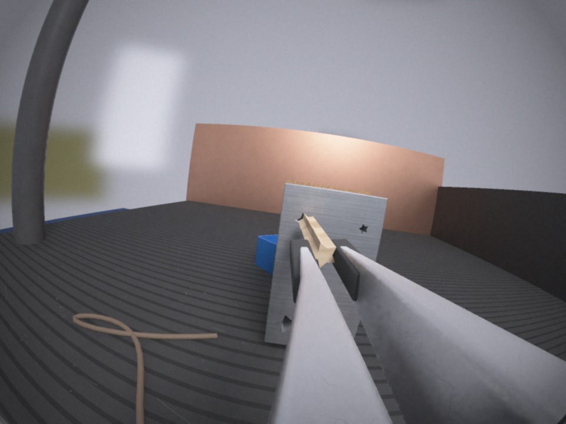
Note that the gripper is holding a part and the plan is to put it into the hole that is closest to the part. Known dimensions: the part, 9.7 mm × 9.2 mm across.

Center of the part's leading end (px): (306, 221)
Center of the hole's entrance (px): (304, 220)
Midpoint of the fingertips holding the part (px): (318, 249)
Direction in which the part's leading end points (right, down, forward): [0.00, -0.14, 0.99]
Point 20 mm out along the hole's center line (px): (304, 226)
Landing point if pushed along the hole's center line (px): (306, 219)
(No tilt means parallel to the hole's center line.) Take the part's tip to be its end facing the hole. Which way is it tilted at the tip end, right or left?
left
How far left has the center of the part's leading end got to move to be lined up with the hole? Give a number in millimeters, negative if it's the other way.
1.3
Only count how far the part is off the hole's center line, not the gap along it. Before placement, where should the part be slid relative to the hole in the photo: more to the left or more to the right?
It should be slid more to the left.
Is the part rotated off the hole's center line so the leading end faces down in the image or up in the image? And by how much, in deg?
2° up
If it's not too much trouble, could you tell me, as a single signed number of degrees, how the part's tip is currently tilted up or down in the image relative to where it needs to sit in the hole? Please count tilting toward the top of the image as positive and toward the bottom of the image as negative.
+2°
